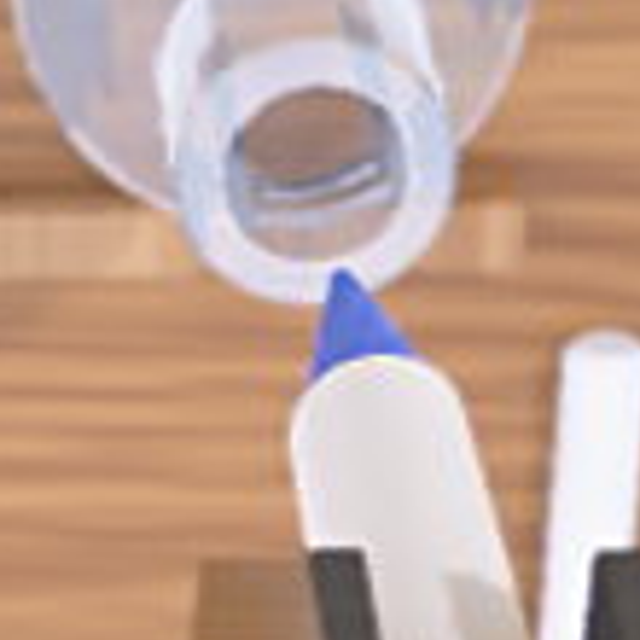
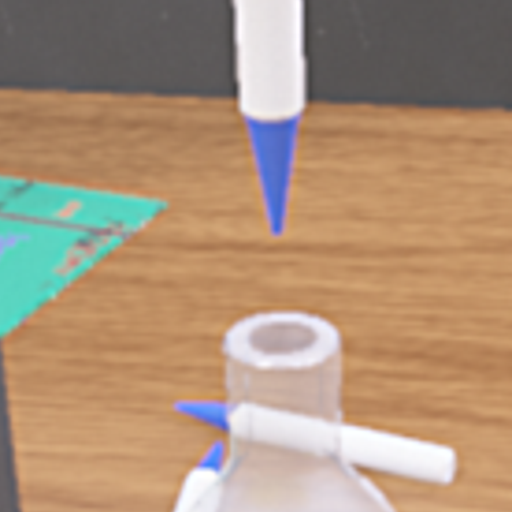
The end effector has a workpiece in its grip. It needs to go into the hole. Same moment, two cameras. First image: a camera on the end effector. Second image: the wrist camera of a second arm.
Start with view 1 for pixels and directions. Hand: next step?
It's lined up and straight, so slide it straight in.
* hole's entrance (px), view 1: (315, 175)
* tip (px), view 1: (342, 279)
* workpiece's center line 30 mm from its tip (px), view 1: (406, 561)
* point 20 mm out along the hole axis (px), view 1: (347, 322)
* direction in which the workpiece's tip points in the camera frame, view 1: [-0.01, -0.55, 0.84]
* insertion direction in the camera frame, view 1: [0.00, -0.55, 0.83]
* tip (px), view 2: (277, 233)
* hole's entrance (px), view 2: (282, 337)
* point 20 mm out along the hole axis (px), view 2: (277, 206)
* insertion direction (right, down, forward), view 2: [0.02, 0.86, 0.52]
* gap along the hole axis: 16.4 mm
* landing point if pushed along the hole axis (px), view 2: (281, 340)
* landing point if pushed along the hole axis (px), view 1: (316, 162)
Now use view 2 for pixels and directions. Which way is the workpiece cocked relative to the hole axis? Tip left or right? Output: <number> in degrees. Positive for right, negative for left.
0
